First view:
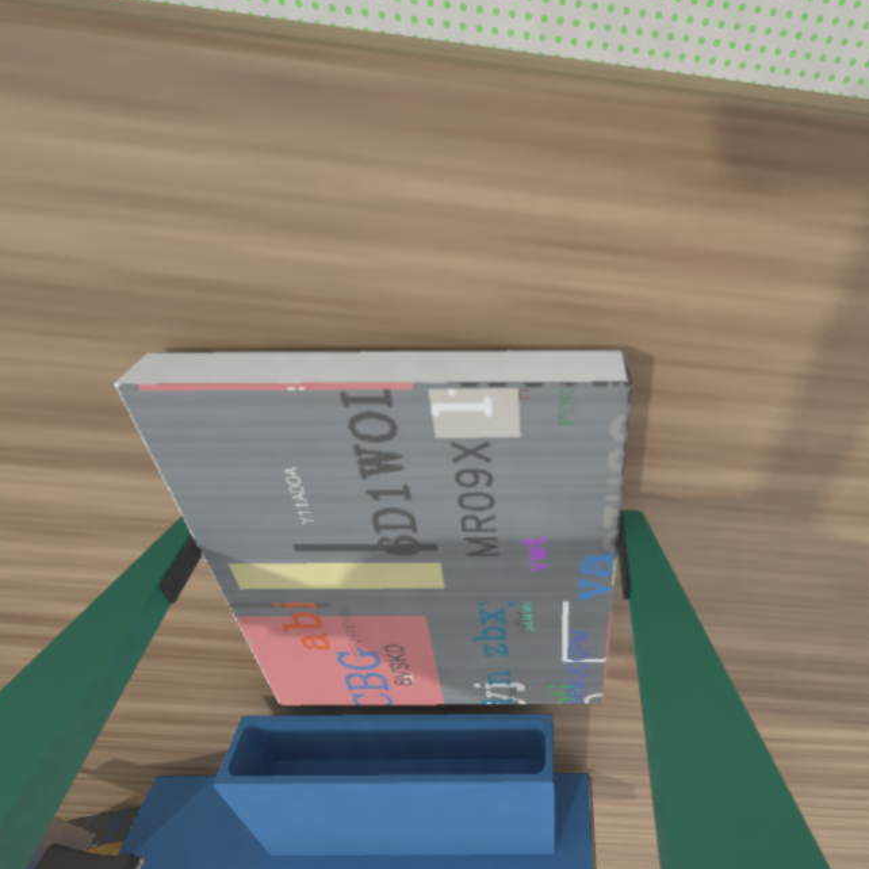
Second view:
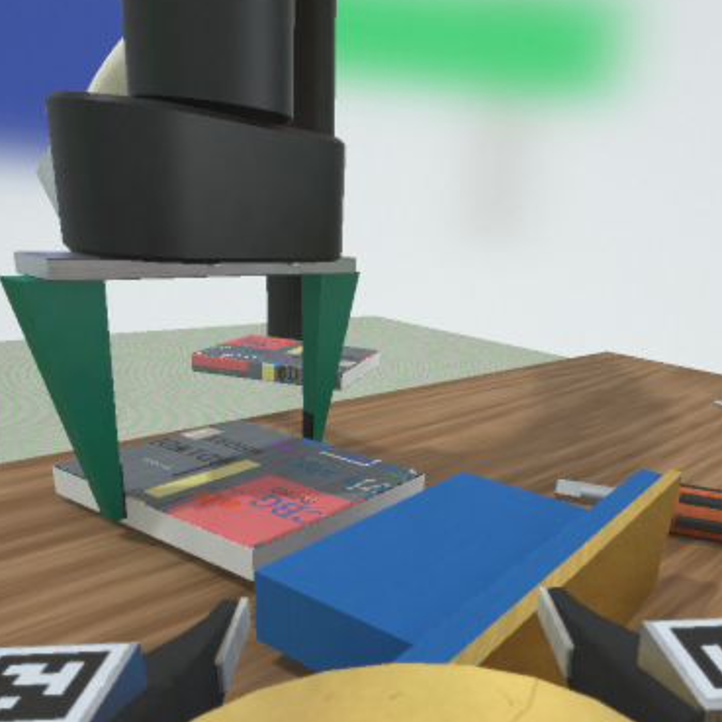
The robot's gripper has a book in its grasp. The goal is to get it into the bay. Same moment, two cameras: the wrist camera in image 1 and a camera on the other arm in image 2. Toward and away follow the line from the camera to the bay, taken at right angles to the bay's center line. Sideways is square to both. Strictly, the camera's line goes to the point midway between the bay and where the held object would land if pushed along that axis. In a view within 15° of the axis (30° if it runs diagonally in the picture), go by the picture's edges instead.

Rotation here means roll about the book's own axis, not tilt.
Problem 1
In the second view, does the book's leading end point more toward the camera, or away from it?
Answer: Toward
